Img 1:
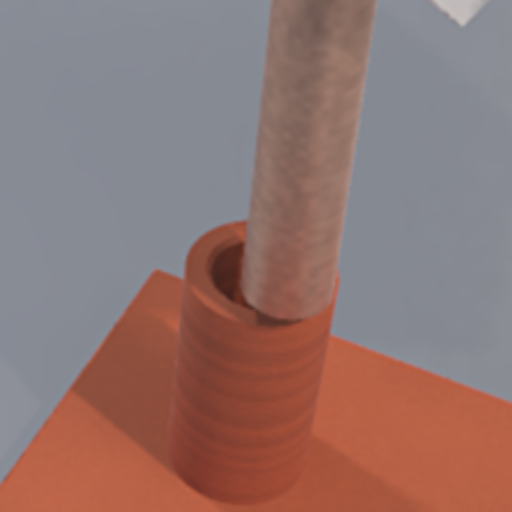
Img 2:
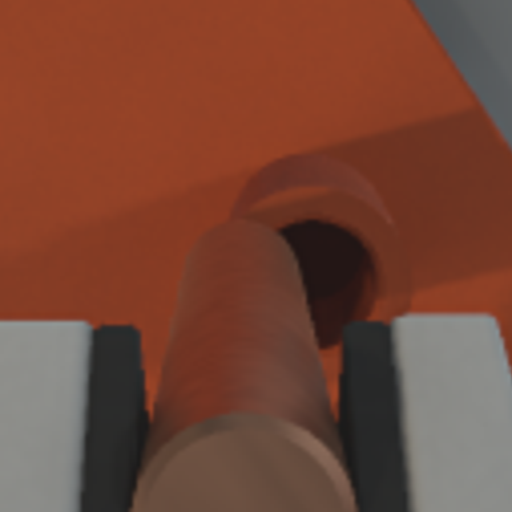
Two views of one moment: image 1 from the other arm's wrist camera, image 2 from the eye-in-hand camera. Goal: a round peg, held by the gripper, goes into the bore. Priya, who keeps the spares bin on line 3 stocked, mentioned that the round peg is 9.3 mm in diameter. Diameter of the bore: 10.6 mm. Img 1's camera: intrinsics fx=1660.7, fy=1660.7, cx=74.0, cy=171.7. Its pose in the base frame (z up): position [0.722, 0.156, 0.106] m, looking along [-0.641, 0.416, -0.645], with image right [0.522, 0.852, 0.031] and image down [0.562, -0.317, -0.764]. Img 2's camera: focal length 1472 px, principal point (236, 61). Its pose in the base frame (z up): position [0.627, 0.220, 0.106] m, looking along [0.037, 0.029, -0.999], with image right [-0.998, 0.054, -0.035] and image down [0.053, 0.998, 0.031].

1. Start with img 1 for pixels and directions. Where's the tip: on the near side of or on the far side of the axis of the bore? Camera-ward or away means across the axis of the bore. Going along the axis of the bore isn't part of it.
near side
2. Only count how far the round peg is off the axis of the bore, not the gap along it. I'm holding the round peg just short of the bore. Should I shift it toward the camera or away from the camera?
I should shift it away from the camera.
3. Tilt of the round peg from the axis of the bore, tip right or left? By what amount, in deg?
right, 1°
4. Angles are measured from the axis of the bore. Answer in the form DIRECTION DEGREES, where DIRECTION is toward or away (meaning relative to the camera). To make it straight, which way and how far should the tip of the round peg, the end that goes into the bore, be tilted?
away 2
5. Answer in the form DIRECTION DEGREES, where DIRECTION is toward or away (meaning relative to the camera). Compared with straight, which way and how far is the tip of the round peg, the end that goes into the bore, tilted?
toward 2
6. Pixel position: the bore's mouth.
(261, 271)
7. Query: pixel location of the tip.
(286, 291)
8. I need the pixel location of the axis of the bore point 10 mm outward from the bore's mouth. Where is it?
(272, 199)
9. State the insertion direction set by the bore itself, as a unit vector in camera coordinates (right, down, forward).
[-0.03, 0.76, 0.64]
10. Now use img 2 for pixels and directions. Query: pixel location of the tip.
(240, 278)
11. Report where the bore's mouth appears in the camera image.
(312, 286)
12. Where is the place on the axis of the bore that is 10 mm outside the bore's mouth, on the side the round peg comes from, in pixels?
(314, 311)
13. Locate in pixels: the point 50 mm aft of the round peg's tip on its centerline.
(243, 475)
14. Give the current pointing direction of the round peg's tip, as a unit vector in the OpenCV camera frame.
[0.00, -0.03, 1.00]
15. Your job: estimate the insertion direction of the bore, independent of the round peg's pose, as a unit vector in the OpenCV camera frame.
[0.04, -0.03, 1.00]
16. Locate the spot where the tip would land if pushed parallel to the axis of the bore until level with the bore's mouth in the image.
(241, 272)
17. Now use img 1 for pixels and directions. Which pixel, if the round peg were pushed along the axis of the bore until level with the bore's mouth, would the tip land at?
(283, 309)
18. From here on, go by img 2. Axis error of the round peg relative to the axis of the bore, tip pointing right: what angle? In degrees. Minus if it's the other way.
-2
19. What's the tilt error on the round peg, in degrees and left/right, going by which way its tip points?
2° left
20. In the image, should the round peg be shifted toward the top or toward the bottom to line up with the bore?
Toward the bottom
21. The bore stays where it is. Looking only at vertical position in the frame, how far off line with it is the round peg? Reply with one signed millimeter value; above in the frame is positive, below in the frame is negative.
+1.1 mm
